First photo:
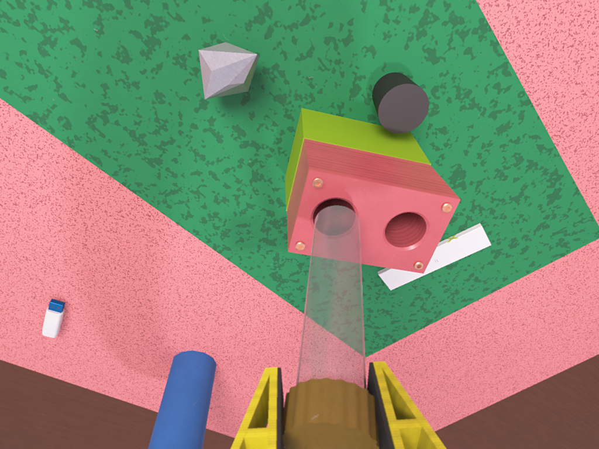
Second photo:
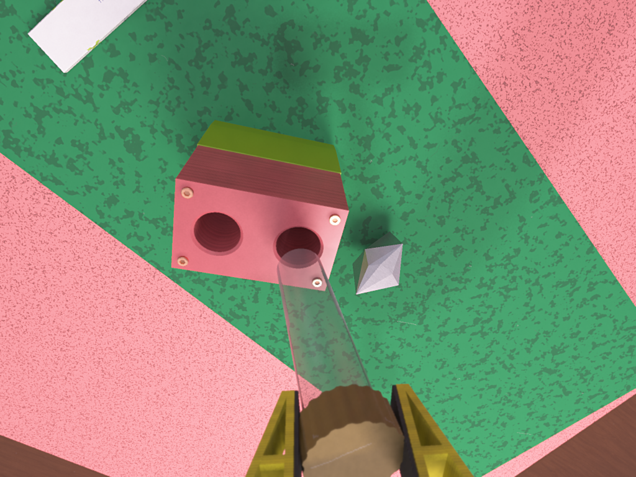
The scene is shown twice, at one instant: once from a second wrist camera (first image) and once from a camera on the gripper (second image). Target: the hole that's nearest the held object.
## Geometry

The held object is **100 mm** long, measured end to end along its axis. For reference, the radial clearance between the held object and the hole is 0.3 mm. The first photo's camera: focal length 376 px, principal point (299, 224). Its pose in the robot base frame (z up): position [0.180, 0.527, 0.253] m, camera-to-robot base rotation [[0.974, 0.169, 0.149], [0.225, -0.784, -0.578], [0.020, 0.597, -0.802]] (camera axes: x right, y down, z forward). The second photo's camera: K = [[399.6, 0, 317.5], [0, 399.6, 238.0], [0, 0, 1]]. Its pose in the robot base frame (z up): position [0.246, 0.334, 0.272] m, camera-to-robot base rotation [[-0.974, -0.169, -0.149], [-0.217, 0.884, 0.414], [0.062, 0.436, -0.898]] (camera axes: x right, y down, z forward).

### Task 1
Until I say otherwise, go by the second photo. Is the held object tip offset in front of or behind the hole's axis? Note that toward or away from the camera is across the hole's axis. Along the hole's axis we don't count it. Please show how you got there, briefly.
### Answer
The second photo: leading end at (299, 268), hole at (298, 247)
The first photo: leading end at (337, 222), hole at (334, 218)
Let g be the gap along the axis, d the offset away from the second photo's camera, and s the offset to the right in the second photo
s ≈ 0.4 mm
In the second photo it looks 9.6 mm out along the axis: 0.54 g + 0.84 d = 9.6
In the first photo it looks 2.0 mm out along the axis: 0.52 g - 0.82 d - 0.23 s = 2.0
Solving: g = 10.9 mm, d = 4.4 mm
Final answer: behind
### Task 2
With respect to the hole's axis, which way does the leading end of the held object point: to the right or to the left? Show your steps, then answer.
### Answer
Leading end at (299, 268)
50 mm back along its center line: (318, 334)
If it were straight, that would be at (299, 347)
The difference has a component of 19.0 px to the right
At about 2.74 px/mm, that's 19.0 / 2.74 = 6.9 mm
Its tail end leans asin(6.9 / 50) = 8° that way, so its leading end points to the left
Final answer: left
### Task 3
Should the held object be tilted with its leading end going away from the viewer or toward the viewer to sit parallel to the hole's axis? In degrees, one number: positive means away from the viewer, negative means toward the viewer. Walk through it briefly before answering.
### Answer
Leading end at (299, 268)
50 mm back along its center line: (318, 334)
If it were straight, that would be at (299, 347)
The difference has a component of 11.4 px toward the viewer
At about 1.98 px/mm, that's 11.4 / 1.98 = 5.8 mm
Its tail end leans asin(5.8 / 50) = 7° that way, so its leading end points away from the viewer
Final answer: -7
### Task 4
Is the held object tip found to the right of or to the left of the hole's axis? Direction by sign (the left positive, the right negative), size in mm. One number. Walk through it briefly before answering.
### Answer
Leading end at (299, 268), hole at (298, 247)
Gap along the axis ≈ 11.0 mm
Pushed straight in, it lands at (299, 255)
Its miss has a component of 0.9 px to the right
Scale that way ≈ 2.03 px/mm
Offset = 0.9 / 2.03 = 0.4 mm
Final answer: -0.4
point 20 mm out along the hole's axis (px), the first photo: (339, 240)
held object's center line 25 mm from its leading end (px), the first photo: (335, 257)
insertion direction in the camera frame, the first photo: [-0.04, -0.52, 0.85]
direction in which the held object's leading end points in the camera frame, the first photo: [0.10, -0.61, 0.79]
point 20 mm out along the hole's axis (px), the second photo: (298, 271)
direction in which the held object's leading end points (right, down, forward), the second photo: [-0.18, -0.41, 0.89]
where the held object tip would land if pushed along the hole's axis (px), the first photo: (334, 211)
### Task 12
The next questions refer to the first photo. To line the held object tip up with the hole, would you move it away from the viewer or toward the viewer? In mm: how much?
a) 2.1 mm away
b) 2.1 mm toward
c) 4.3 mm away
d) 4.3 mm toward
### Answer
c
